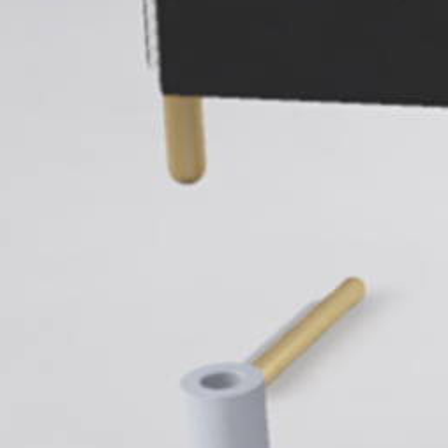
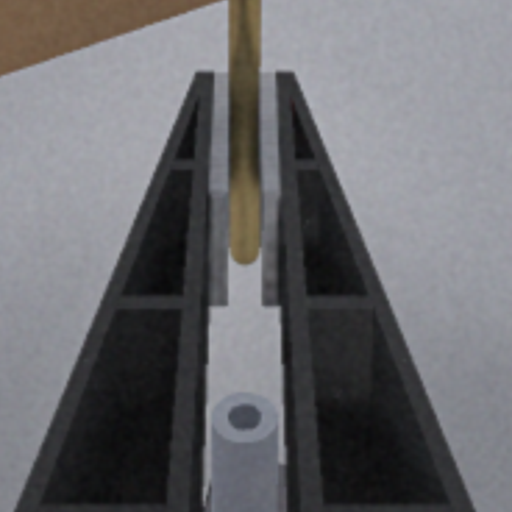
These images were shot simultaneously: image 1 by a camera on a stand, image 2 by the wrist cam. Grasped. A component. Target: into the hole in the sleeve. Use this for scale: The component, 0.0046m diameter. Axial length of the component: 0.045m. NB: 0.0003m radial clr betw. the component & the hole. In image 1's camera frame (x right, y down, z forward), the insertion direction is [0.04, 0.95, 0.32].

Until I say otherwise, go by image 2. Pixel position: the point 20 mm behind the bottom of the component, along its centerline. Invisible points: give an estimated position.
(244, 143)
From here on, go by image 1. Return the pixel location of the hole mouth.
(222, 379)
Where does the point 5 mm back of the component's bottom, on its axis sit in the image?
(185, 143)
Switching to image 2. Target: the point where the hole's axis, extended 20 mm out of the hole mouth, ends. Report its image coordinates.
(244, 302)
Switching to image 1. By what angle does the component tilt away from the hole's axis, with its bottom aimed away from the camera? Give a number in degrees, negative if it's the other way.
0
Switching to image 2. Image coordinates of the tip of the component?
(244, 261)
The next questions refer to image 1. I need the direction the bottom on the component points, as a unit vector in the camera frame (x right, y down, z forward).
[0.01, 0.95, 0.32]
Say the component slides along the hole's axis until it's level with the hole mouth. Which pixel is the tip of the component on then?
(206, 382)
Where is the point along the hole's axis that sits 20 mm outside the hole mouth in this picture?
(208, 225)
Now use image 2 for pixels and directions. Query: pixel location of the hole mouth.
(244, 416)
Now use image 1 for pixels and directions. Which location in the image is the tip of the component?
(188, 184)
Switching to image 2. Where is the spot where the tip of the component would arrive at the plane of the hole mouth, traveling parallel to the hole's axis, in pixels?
(244, 407)
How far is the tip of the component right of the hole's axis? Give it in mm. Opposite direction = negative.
0
